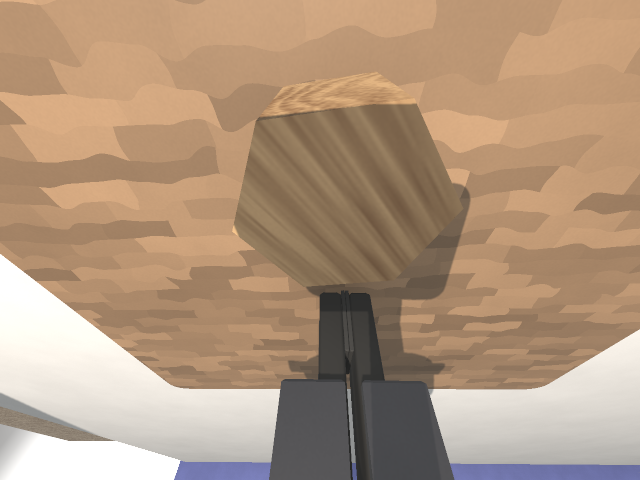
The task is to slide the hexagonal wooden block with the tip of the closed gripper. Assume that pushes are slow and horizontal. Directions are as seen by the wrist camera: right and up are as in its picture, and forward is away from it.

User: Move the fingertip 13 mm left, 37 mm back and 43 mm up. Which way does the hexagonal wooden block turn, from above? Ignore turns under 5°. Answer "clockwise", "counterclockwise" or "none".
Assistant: clockwise

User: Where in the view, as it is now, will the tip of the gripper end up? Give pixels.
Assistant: (310, 194)

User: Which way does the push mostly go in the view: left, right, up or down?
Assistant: up

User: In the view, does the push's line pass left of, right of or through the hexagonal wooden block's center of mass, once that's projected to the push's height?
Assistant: Left of it
